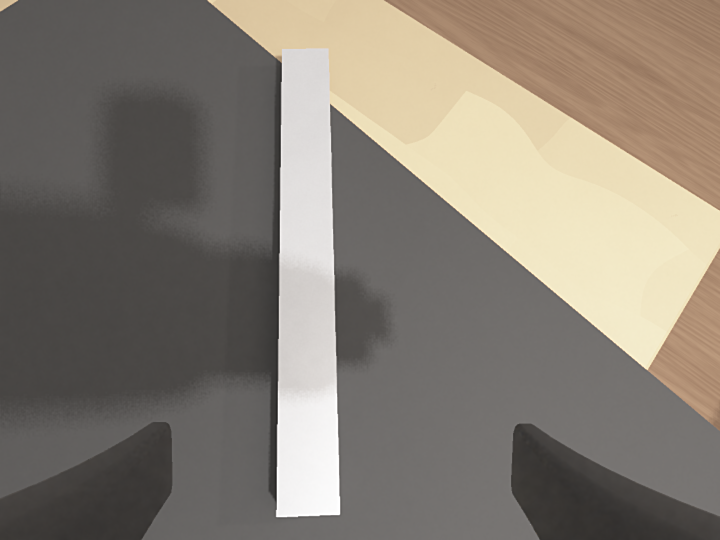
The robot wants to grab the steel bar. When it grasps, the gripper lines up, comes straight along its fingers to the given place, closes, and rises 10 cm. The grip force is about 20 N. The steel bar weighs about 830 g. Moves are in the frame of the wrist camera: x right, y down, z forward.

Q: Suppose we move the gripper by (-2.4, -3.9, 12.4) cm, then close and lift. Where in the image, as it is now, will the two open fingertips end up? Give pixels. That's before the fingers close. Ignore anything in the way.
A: (216, 274) and (380, 276)

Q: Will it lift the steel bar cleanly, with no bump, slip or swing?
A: Yes.

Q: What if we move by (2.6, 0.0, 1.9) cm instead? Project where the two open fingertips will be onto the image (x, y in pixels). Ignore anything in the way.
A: (300, 431) and (591, 432)

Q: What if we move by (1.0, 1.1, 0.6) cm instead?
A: (223, 498) and (546, 498)

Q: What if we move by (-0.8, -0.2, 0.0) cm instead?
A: (137, 448) and (477, 449)
